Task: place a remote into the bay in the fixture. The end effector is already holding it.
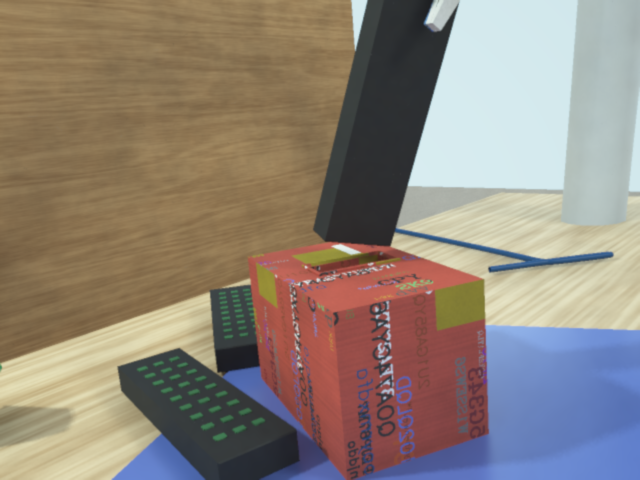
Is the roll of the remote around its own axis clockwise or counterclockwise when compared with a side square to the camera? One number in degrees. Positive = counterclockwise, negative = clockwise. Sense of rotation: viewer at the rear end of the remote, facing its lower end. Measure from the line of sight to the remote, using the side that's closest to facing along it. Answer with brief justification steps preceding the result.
Across its lower end, its midline runs from (319, 236) to (382, 241)
Square to the camera, that would run from (316, 230) to (386, 248)
So it's rolled about 31° counterclockwise
Final answer: 31
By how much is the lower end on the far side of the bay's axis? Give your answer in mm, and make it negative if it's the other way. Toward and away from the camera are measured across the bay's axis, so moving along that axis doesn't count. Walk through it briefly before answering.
Lower end at (351, 239), bay at (350, 261)
Gap along the axis ≈ 9.2 mm
Pushed straight in, it lands at (353, 257)
Its miss has a component of 3.8 px away from the camera
Scale that way ≈ 0.5 px/mm
Offset = 3.8 / 0.5 = 7.6 mm
Final answer: 7.6
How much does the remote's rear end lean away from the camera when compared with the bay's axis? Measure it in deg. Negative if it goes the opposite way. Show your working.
If it were straight, the remote would be seen about 78° from end-on
It's seen about 73° from end-on
Its rear end leans 78 - 73 = 5° toward the camera, so its lower end points away from the camera
Final answer: -5
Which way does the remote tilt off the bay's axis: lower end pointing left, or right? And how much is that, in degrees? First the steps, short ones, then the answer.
Lower end at (351, 239)
50 mm back along its center line: (377, 139)
If it were straight, that would be at (344, 136)
The difference has a component of 32.9 px right
At about 2.13 px/mm, that's 32.9 / 2.13 = 15.4 mm
Its rear end leans asin(15.4 / 50) = 18° that way, so its lower end points left
Final answer: Left, 18 degrees
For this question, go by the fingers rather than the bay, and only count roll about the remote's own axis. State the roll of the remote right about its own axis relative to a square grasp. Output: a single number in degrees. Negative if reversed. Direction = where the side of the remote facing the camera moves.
-11
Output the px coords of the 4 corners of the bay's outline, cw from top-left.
(308, 264), (377, 251), (392, 257), (321, 271)
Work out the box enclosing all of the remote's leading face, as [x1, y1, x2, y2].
[314, 231, 388, 246]
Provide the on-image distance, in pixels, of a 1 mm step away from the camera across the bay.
0.5
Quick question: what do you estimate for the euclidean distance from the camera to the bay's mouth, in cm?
29.6 cm
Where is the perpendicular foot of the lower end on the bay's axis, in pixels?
(349, 242)
